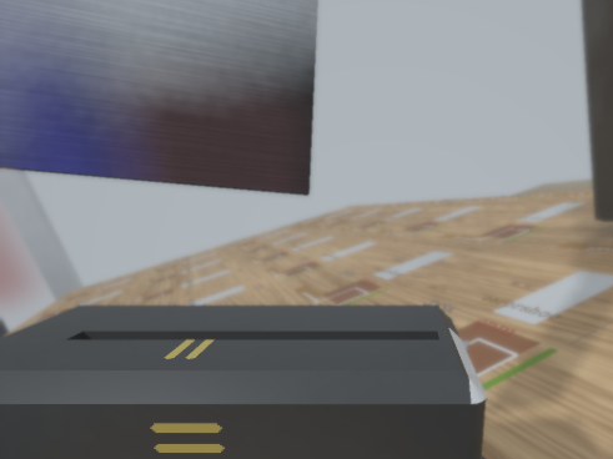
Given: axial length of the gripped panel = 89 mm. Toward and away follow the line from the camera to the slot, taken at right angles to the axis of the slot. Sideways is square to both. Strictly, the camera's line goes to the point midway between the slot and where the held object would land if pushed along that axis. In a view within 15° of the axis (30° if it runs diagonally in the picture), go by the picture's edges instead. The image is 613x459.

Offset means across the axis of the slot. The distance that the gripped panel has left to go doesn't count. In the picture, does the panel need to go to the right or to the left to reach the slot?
It needs to go to the right.

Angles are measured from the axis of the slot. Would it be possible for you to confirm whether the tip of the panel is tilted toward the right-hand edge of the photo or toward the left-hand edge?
It is tilted toward the left-hand edge.
